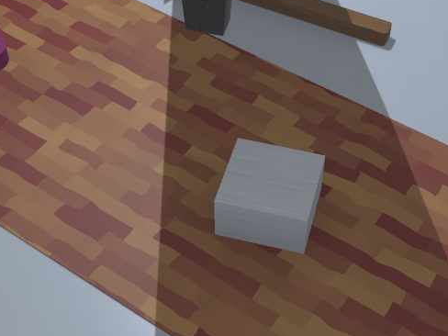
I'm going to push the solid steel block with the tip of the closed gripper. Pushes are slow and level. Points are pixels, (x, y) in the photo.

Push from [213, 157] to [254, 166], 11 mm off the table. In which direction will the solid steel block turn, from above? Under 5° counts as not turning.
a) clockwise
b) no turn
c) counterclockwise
a
